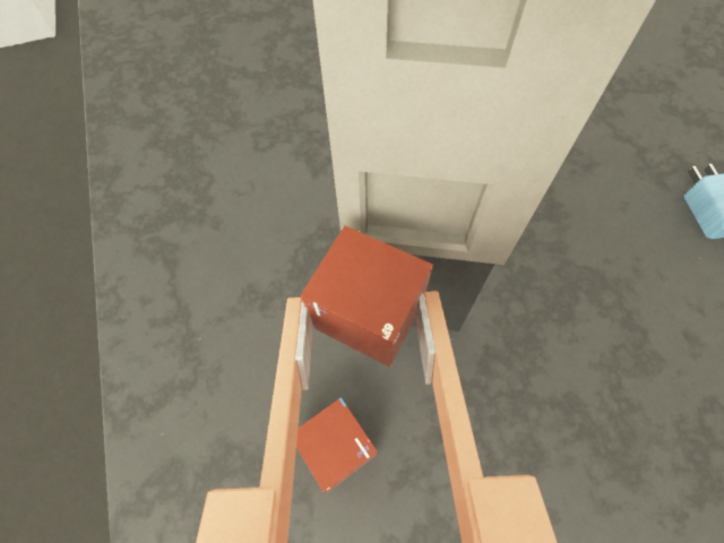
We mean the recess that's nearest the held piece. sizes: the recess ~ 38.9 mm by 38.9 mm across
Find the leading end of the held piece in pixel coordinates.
(386, 265)

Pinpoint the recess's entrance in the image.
(419, 216)

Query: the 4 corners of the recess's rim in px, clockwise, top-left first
(363, 175), (487, 187), (464, 249), (365, 238)

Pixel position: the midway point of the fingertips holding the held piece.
(363, 310)

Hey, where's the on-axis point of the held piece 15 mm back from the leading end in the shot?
(368, 299)

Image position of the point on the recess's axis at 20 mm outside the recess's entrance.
(414, 265)

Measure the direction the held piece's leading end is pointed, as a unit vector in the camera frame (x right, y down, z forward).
[0.47, -0.81, 0.36]

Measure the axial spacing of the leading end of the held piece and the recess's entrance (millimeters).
13

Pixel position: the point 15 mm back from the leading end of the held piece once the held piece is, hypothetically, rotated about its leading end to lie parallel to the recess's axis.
(381, 302)

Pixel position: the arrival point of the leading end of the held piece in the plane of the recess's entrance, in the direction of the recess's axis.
(390, 235)

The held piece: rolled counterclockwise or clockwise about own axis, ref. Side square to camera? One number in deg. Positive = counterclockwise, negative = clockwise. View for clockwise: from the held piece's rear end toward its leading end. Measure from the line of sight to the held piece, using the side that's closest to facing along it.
11.2

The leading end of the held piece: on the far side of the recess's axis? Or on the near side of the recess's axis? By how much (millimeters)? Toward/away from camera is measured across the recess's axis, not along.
15 mm to the far side

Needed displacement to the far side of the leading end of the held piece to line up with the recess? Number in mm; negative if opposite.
-15

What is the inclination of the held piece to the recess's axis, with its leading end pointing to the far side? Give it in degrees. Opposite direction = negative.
-1.4

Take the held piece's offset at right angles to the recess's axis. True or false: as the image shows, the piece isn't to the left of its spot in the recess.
False

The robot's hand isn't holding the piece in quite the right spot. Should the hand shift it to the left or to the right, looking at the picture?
It should shift it to the right.

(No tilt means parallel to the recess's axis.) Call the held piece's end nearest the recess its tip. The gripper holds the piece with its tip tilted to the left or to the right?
The tip is tilted to the right.

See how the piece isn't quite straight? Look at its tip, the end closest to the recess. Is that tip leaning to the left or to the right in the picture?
Right
